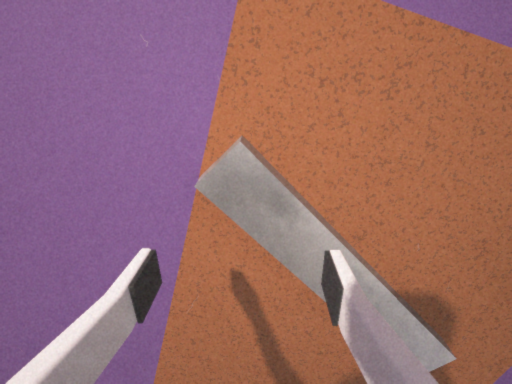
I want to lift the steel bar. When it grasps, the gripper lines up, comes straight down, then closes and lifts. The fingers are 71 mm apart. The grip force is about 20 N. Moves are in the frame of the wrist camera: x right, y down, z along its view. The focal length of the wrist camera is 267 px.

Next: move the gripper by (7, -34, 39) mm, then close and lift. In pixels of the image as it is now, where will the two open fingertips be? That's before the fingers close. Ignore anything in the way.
(195, 188) and (318, 188)

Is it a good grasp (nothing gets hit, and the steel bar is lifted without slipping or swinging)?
No.
